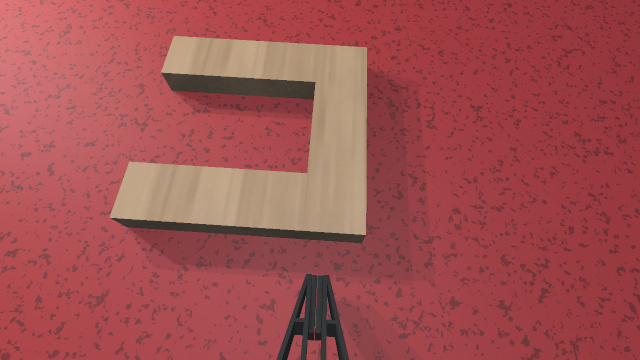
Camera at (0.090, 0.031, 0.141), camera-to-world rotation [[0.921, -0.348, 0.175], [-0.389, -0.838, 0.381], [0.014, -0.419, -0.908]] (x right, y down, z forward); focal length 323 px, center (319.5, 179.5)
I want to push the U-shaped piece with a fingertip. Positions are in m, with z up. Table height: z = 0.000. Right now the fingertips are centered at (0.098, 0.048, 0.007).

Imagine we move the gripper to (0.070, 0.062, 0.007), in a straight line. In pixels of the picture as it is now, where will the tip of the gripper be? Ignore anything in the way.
(240, 272)

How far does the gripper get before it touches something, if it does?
All the way
